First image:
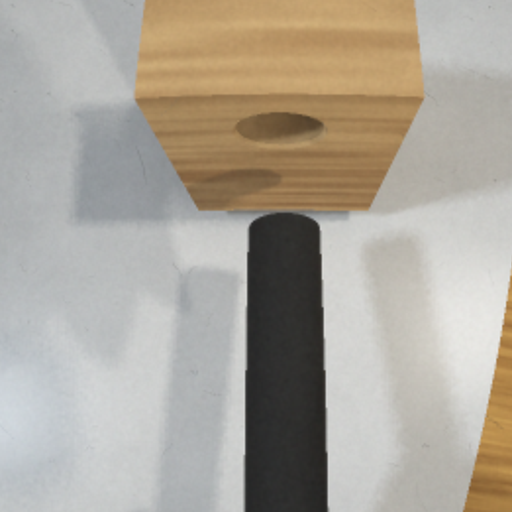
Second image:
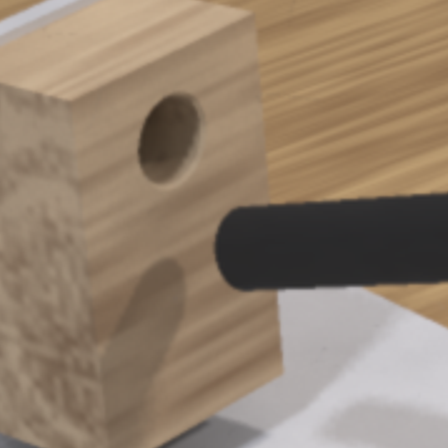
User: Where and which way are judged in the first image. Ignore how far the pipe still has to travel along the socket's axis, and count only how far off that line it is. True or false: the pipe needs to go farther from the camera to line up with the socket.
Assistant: False

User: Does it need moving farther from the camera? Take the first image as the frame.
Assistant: No.

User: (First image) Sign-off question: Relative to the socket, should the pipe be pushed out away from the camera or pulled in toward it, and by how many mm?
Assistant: In toward the camera, 19 mm

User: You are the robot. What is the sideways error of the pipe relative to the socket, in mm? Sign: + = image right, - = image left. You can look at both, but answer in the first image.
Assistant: +1 mm

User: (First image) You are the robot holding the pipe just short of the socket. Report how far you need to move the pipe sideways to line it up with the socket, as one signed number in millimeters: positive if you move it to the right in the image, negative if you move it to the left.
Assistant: -1 mm

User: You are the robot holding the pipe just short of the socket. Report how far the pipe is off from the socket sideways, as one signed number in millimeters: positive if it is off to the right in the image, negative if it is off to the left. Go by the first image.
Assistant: +1 mm

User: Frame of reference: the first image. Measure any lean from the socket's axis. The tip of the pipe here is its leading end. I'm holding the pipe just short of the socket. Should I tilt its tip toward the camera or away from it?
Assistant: Toward the camera.

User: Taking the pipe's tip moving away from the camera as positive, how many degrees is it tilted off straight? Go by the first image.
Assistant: 15°
